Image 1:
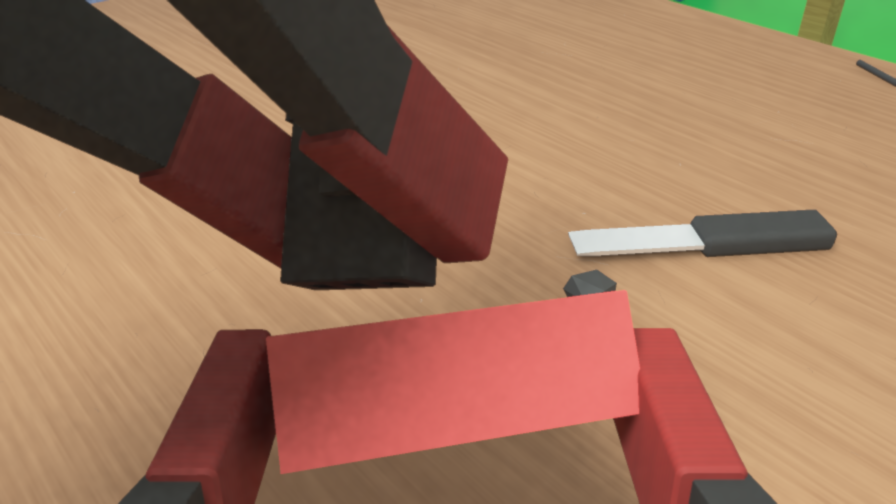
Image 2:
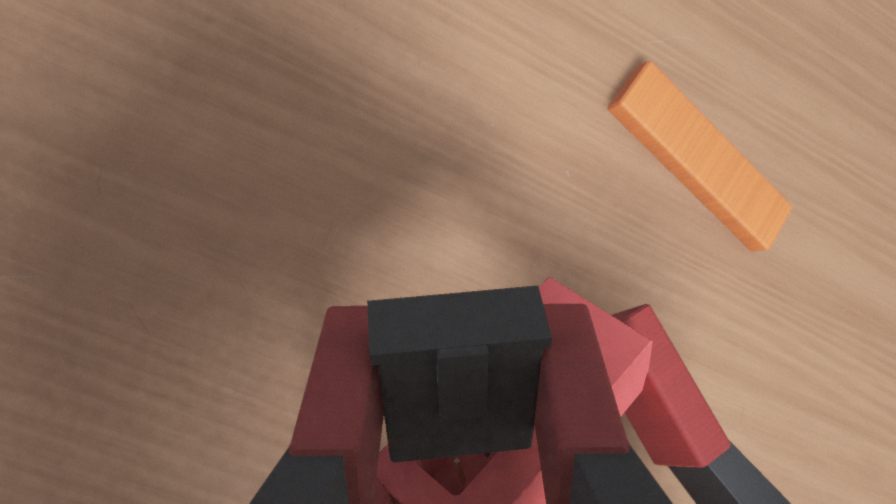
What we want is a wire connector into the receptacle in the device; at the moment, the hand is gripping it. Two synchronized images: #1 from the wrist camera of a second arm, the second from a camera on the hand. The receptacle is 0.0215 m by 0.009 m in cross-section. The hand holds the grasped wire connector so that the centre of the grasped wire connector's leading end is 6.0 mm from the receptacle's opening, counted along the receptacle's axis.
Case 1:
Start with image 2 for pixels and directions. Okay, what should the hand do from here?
Tilt the wire connector's rear end 8° to the left and 7° nearer to the camera, pivoting on its leading end. Twist it 40° anticlockwise, as seen from its rear end. Shift the wire connector 3.5 mm to the right and 2.3 mm further from the camera. Then slide it straight in.
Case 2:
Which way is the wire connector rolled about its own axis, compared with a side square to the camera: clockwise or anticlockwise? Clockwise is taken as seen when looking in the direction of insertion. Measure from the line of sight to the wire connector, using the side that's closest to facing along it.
Anticlockwise
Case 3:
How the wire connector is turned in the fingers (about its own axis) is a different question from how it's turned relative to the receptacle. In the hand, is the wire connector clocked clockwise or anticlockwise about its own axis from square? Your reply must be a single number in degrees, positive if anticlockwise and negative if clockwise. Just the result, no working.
+6
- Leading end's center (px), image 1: (356, 285)
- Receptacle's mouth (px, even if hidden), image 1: (391, 324)
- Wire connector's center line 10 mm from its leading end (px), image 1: (361, 214)
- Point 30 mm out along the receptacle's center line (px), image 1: (364, 115)
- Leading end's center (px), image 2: (458, 431)
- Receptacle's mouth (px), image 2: (481, 428)
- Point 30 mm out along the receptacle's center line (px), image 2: (457, 329)
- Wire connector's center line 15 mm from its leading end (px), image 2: (457, 370)
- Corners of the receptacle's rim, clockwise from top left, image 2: (503, 366), (546, 397), (456, 498), (414, 461)
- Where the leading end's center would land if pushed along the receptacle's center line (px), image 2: (463, 447)
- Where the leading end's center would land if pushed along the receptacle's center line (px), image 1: (361, 328)
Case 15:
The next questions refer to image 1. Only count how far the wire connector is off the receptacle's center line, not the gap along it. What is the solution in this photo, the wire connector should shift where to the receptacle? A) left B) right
B
